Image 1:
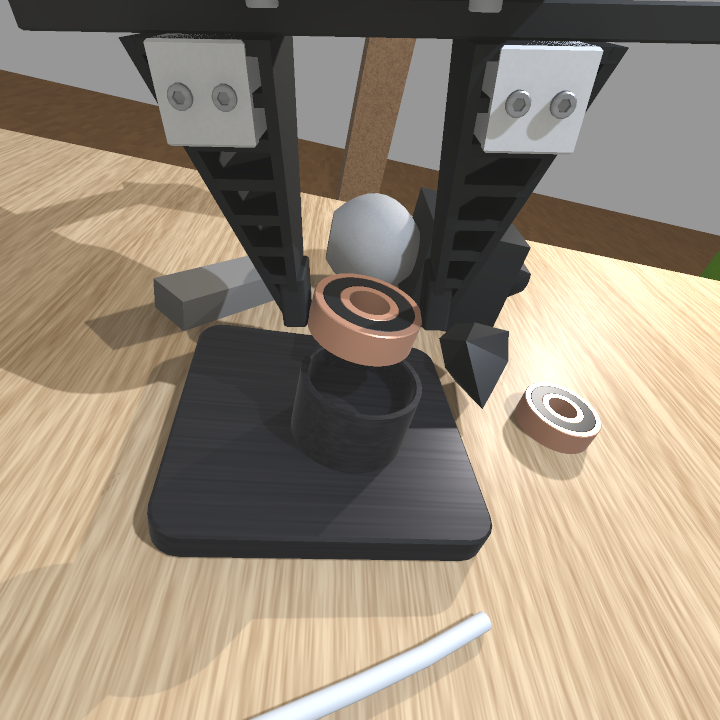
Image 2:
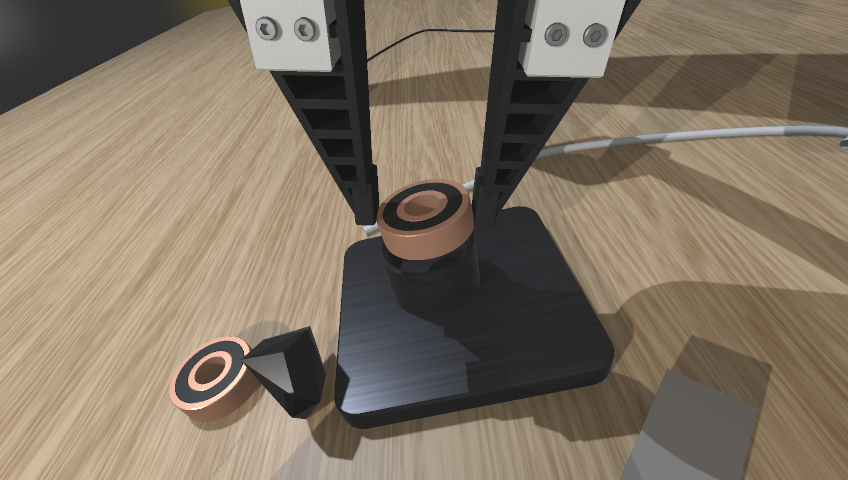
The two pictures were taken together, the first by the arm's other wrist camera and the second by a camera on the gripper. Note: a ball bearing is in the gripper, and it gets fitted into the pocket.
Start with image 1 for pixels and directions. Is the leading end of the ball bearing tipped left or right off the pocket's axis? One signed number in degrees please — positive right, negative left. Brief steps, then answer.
Leading end at (360, 330)
10 mm back along its center line: (370, 302)
If it were straight, that would be at (368, 301)
The difference has a component of 1.9 px right
At about 3.61 px/mm, that's 1.9 / 3.61 = 0.5 mm
Its tail end leans asin(0.5 / 10) = 3° that way, so its leading end points left
=> -3

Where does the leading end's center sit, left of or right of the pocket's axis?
left

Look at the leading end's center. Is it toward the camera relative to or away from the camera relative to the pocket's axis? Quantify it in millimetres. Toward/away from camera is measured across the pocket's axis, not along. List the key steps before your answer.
Image 1: leading end at (360, 330), pocket at (362, 375)
Image 2: leading end at (428, 228), pocket at (425, 240)
Let g be the gap along the axis, d the offset away from image 1's camera, and s the offset to the right in image 1
s ≈ -4.1 mm
In image 1 it looks 12.3 mm out along the axis: 0.79 g + 0.61 d + 0.01 s = 12.3
In image 2 it looks 3.8 mm out along the axis: 0.77 g - 0.61 d + 0.19 s = 3.8
Solving: g = 10.8 mm, d = 6.2 mm
=> away, 6.2 mm

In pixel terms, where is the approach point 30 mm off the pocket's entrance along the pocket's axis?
(388, 285)

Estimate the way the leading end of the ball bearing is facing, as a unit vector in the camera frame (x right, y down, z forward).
[-0.27, 0.76, 0.60]

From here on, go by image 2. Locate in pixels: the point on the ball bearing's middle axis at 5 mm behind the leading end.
(425, 216)

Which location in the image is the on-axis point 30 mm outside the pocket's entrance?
(408, 170)

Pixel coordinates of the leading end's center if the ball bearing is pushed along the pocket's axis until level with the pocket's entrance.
(433, 251)

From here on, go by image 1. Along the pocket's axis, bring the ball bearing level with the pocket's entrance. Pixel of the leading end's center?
(352, 359)
